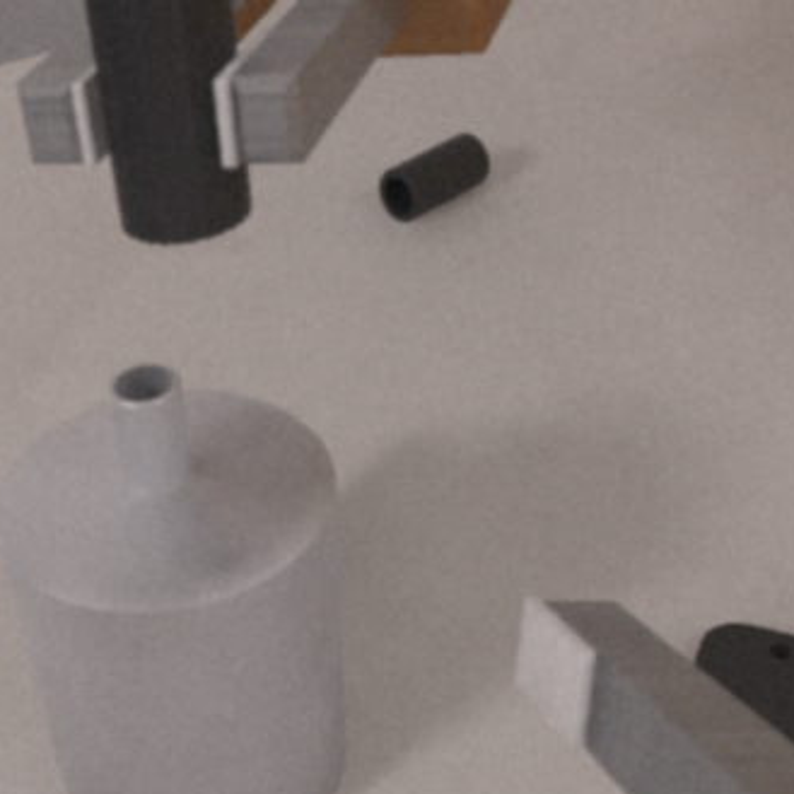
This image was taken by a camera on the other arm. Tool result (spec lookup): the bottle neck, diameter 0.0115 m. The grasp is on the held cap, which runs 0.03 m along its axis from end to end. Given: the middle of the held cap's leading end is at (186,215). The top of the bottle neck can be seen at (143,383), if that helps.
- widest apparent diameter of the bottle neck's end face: 75 px
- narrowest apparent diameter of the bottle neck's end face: 42 px
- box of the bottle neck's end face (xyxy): [106, 362, 180, 405]
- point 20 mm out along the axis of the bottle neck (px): (125,267)
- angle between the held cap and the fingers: 90°
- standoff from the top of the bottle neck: 32 mm
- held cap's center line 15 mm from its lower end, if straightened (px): (173,102)
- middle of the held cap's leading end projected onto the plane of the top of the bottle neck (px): (210,415)
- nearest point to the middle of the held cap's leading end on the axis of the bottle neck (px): (112,189)
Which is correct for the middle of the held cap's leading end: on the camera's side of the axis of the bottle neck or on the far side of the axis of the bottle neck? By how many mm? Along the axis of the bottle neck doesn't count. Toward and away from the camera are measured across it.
11 mm to the camera's side
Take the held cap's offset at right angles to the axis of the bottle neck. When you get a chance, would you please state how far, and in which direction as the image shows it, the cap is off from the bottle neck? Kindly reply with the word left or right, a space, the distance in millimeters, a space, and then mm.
right 9 mm
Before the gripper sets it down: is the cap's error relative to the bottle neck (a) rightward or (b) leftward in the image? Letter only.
a
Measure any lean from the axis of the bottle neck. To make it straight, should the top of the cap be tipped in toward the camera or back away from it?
It should be tipped 4 degrees in toward the camera.
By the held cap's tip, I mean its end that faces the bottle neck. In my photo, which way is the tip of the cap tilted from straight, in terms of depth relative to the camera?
Toward the camera
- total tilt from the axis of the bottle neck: 4°
